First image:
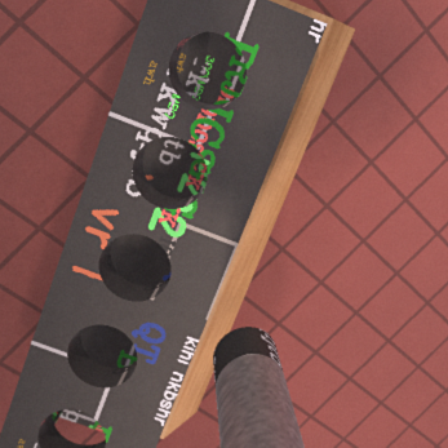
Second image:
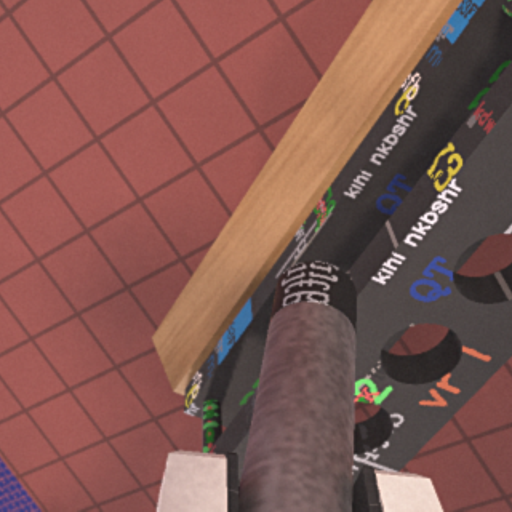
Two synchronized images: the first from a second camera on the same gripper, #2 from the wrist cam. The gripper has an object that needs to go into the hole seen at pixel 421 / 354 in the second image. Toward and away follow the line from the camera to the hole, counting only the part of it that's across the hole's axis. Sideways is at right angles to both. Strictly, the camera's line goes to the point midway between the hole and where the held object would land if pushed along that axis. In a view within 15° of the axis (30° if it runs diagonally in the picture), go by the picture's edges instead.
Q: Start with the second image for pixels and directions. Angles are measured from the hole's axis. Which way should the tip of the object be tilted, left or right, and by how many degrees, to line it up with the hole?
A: Left, 11 degrees
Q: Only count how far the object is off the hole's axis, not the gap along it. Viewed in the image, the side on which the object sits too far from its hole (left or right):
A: Left
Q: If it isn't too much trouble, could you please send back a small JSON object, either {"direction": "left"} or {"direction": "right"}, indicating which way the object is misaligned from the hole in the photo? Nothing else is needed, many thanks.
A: {"direction": "left"}
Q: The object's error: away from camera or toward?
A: Toward the camera.
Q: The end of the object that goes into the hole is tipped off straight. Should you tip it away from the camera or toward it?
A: toward
